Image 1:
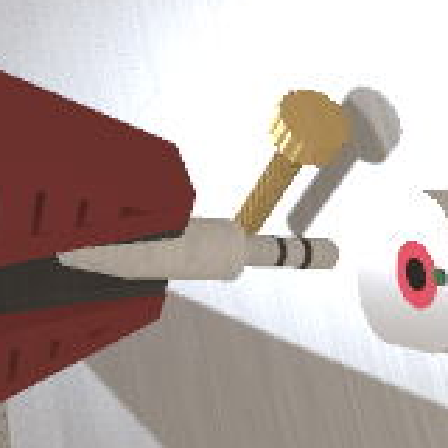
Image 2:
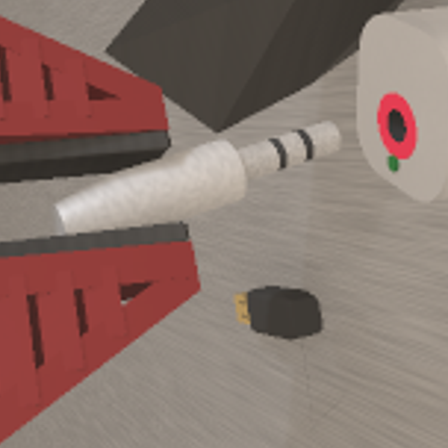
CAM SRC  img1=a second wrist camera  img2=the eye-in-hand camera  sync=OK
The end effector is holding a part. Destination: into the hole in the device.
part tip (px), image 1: (332, 254)
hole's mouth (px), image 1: (415, 274)
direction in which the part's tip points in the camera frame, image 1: [0.90, 0.14, 0.41]
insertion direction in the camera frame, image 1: [0.94, 0.02, 0.33]
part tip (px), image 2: (335, 134)
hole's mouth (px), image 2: (396, 125)
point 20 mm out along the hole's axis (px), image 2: (245, 148)
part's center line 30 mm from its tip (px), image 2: (95, 214)
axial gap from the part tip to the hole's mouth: 10.2 mm
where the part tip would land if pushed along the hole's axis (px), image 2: (411, 123)
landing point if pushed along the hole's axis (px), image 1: (406, 248)
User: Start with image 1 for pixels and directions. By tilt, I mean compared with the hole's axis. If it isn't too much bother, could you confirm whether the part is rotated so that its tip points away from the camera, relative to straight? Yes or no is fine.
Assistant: Yes
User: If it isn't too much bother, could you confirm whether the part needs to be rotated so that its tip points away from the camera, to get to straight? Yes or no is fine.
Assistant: No
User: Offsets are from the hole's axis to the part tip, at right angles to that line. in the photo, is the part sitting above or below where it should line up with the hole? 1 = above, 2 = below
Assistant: 1
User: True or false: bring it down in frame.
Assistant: True
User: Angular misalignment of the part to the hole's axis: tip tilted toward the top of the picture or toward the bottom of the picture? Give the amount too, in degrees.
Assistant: down, 5 degrees
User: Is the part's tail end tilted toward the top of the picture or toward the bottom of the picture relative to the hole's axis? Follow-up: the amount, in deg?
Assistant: up, 5 degrees
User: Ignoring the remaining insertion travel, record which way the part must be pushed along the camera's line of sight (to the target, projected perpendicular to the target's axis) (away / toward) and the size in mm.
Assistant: Toward, 1.2 mm
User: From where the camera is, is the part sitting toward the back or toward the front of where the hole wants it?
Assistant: back
